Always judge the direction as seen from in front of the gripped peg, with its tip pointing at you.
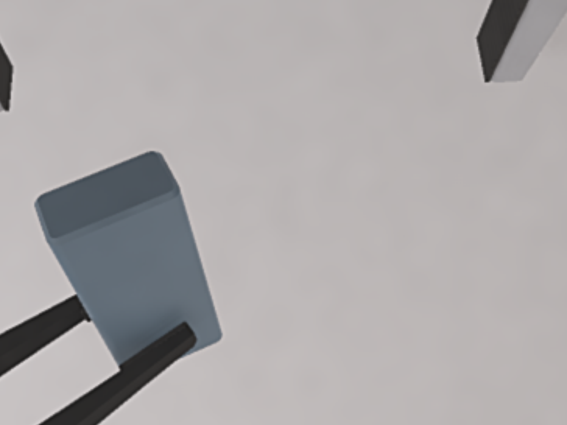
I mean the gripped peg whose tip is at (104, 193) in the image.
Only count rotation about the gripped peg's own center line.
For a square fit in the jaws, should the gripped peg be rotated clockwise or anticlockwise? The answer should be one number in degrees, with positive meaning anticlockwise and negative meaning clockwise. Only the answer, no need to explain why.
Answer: 11.4
